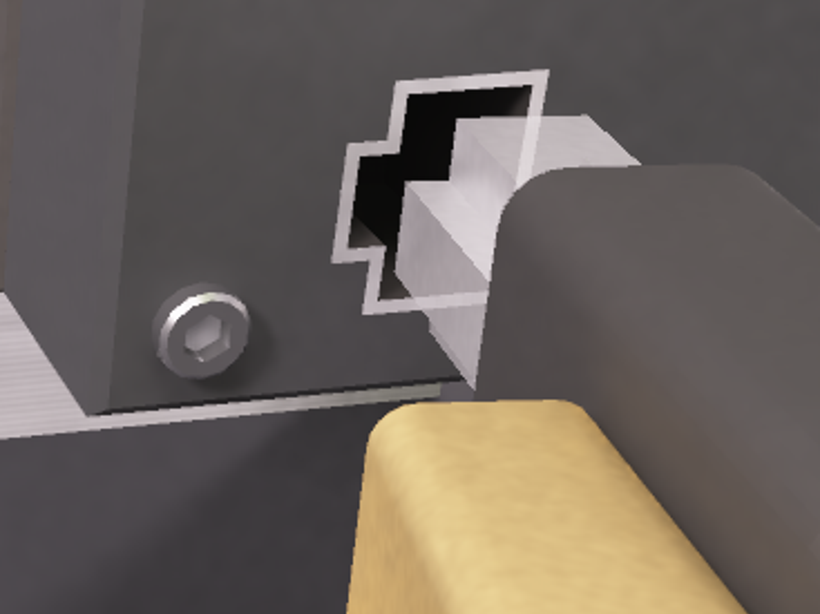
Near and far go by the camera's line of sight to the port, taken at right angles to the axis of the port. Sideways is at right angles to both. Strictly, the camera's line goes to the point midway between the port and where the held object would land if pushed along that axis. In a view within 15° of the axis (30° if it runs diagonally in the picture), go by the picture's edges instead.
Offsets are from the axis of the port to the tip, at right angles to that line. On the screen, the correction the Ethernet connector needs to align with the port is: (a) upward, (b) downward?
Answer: (b) downward

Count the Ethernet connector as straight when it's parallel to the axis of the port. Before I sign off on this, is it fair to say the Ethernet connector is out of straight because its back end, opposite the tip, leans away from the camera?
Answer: No

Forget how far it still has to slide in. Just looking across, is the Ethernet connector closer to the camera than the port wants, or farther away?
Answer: closer

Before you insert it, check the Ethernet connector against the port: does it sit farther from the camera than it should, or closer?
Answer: Closer

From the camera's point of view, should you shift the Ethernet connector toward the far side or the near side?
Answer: The far side
